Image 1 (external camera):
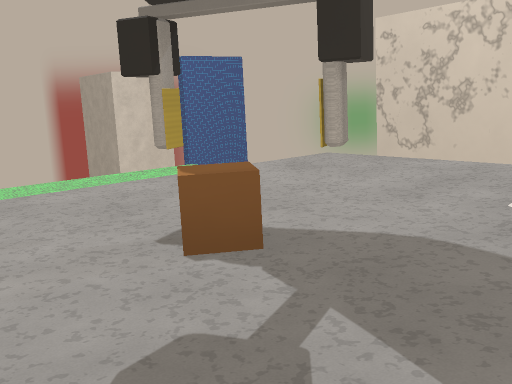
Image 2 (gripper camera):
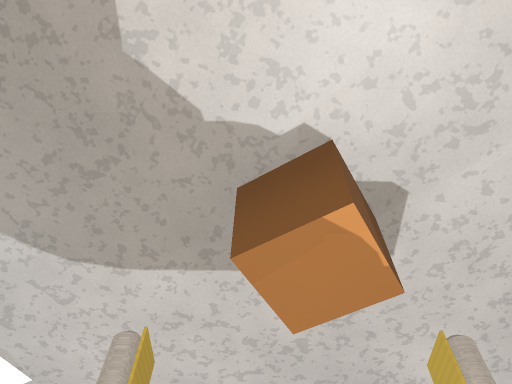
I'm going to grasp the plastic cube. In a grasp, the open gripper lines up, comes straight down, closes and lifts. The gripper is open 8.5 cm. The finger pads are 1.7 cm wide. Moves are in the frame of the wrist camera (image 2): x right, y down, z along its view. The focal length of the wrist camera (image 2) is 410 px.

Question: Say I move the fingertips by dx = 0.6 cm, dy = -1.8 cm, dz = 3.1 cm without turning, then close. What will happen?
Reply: It slips out as the fingers close.

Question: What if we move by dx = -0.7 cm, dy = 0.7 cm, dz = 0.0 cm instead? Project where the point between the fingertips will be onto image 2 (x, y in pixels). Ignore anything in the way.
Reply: (267, 368)

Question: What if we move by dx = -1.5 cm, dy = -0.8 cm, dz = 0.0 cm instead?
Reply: (243, 319)

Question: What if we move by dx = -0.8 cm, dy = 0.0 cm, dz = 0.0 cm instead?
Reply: (265, 346)

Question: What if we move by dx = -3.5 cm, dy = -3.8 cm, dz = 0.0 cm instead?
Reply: (177, 219)
